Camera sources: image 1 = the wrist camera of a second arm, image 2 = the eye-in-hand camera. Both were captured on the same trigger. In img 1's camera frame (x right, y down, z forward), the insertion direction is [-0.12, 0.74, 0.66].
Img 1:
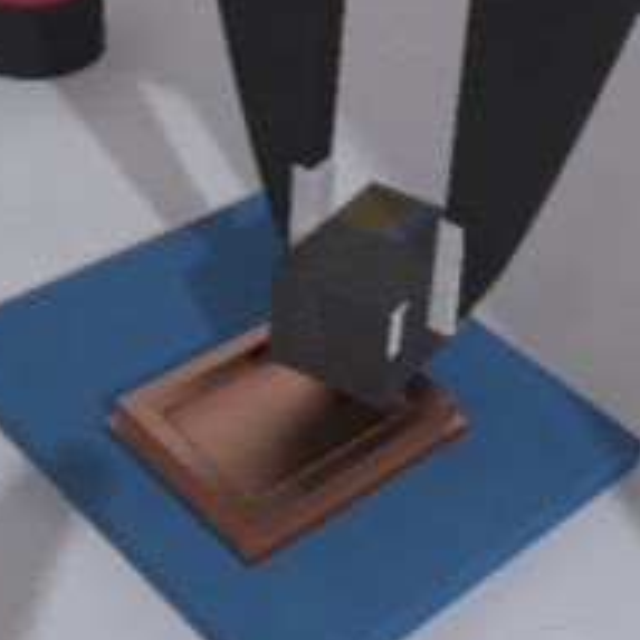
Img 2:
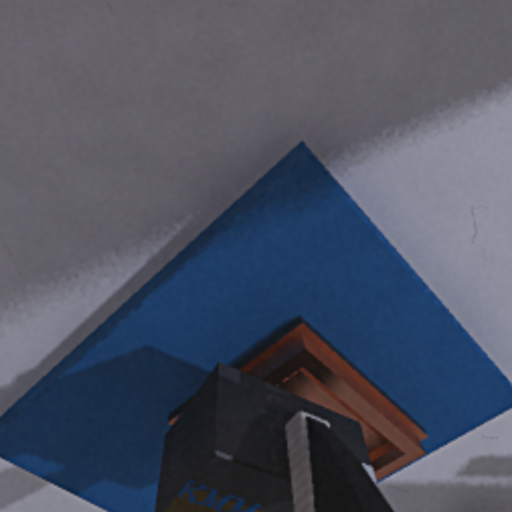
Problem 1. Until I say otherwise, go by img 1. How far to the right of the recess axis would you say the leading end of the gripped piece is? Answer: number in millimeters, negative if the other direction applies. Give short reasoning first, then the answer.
Leading end at [372, 338], recess at [289, 400]
Gap along the axis ≈ 6.7 mm
Pushed straight in, it lands at [369, 361]
Its miss has a component of 76.6 px to the right
Scale that way ≈ 4.84 px/mm
Offset = 76.6 / 4.84 = 15.8 mm
So: 15.8

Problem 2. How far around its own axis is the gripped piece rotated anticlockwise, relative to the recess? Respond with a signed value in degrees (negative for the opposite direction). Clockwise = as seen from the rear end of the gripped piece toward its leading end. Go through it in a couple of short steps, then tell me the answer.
Across its leading end, its midline runs from [320, 316] to [426, 360]
Matched to the recess, that would run from [331, 308] to [415, 369]
So it's rolled about 17° anticlockwise
So: 17

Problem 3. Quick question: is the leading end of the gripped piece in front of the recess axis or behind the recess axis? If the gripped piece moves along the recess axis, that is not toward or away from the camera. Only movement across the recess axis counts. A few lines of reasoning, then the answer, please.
Img 1: leading end at [372, 338], recess at [289, 400]
Img 2: leading end at [261, 426], recess at [306, 446]
Let g be the gap along the axis, d the offset away from img 1's camera, and s the offset to the right in img 1
s ≈ 15.8 mm
In img 1 it looks 13.7 mm out along the axis: 0.72 g + 0.69 d - 0.03 s = 13.7
In img 2 it looks -9.3 mm across the axis (right is positive): -0.97 d + 0.24 s = -9.3
Solving: g = 6.8 mm, d = 13.5 mm
So: Behind

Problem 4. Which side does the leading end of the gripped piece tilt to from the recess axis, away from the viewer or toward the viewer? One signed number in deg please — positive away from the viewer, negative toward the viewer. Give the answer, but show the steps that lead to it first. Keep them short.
Leading end at [372, 338]
20 mm back along its center line: [380, 259]
If it were straight, that would be at [380, 262]
The difference has a component of 3.5 px away from the viewer
At about 3.09 px/mm, that's 3.5 / 3.09 = 1.1 mm
Its rear end leans asin(1.1 / 20) = 3° that way, so its leading end points toward the viewer
So: -3

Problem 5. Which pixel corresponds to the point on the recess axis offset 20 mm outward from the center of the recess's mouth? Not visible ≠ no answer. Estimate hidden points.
[293, 325]

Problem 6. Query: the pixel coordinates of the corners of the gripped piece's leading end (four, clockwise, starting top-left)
[271, 361], [364, 275], [466, 316], [381, 409]

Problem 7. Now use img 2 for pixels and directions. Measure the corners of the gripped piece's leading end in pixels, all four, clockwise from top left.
[219, 362], [356, 421], [296, 480], [168, 432]

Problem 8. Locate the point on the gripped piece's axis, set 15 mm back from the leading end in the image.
[264, 481]

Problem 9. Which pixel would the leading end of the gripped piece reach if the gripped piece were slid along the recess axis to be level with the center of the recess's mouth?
[258, 406]
